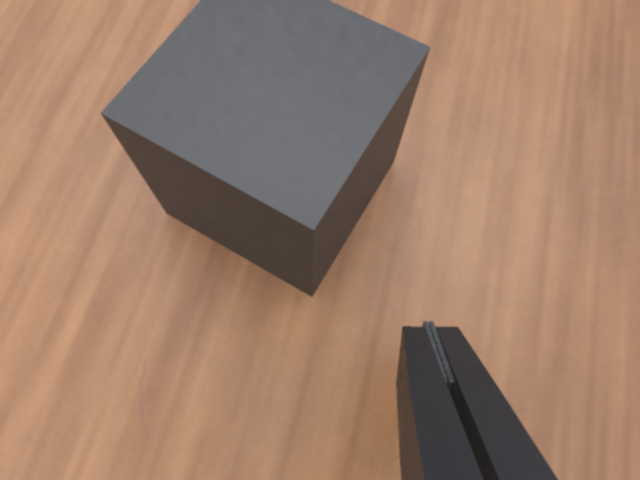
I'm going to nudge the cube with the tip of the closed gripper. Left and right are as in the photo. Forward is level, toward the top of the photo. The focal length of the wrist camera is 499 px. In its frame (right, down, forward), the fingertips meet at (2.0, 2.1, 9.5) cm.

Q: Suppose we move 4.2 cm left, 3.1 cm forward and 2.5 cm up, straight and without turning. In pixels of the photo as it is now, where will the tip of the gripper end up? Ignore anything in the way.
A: (184, 131)

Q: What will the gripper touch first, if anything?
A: The cube

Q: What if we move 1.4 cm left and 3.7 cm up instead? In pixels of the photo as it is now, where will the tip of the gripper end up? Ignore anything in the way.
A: (372, 305)

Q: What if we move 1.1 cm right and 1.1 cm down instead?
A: (463, 357)

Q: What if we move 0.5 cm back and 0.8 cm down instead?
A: (417, 378)
